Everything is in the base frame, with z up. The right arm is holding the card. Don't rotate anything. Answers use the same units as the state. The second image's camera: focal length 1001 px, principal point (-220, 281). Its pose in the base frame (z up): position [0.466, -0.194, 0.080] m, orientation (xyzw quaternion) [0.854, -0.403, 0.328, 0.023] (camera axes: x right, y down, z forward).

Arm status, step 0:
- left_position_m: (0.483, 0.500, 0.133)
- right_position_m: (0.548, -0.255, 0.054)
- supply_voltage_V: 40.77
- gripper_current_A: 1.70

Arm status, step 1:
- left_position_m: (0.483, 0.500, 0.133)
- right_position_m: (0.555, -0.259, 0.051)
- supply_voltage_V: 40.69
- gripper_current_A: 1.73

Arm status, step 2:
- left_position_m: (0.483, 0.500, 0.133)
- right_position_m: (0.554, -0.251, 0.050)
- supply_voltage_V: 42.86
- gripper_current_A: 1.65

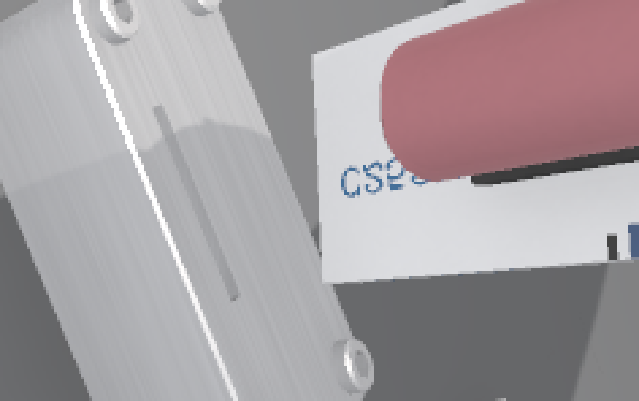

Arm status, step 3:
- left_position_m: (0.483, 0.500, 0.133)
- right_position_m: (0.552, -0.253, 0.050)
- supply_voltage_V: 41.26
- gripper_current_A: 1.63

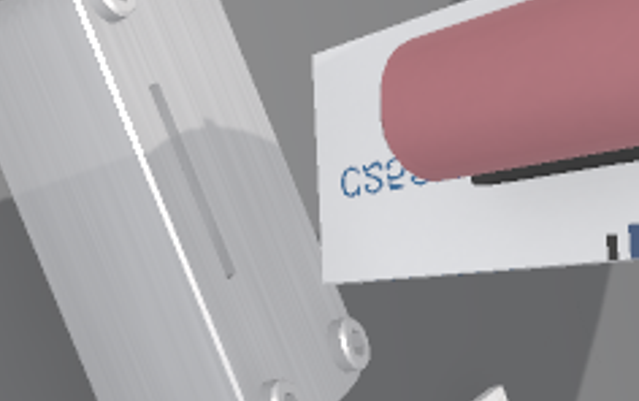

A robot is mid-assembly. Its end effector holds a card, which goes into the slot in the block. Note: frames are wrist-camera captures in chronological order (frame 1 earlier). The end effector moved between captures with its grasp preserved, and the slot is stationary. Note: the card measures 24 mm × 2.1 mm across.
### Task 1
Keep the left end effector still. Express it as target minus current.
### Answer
(0.000, 0.000, 0.000)
